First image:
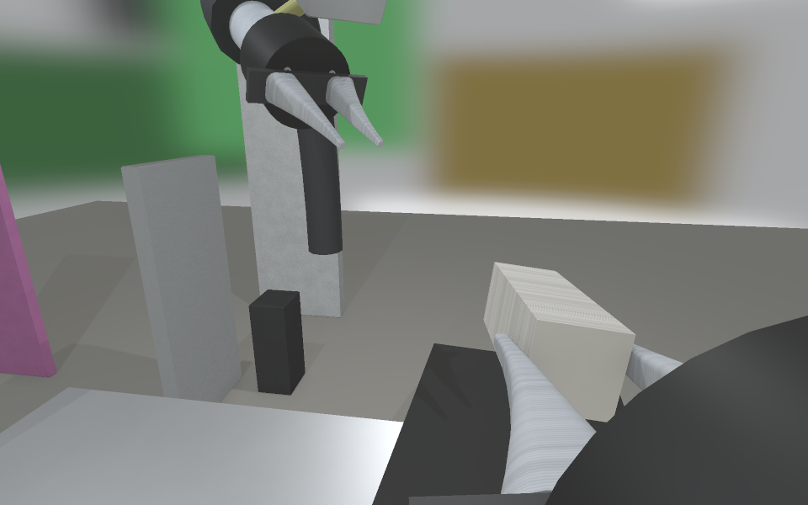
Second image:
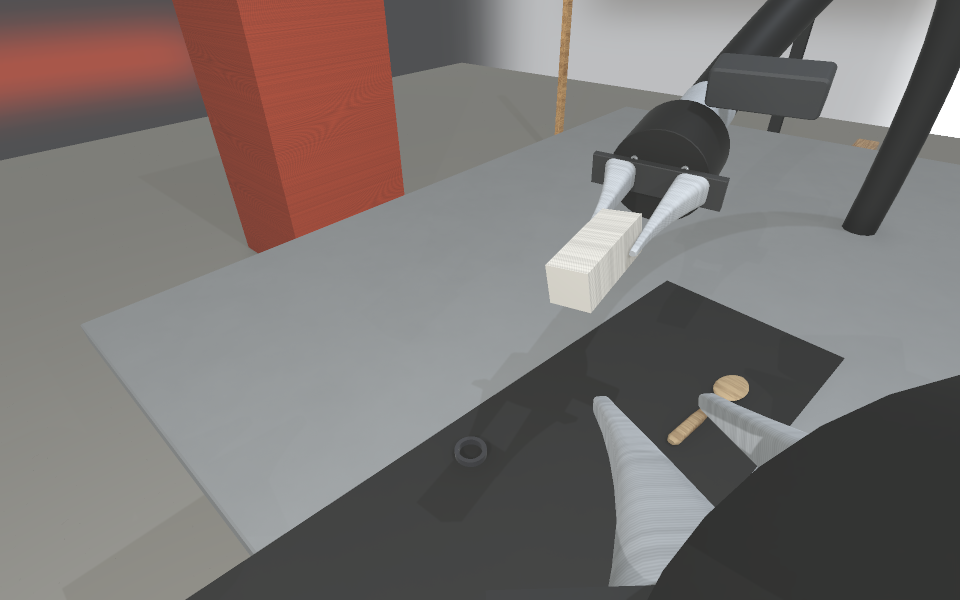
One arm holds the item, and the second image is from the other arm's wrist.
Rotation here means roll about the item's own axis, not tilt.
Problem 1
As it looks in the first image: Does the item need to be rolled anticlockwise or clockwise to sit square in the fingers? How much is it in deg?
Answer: 9.5 degrees anticlockwise
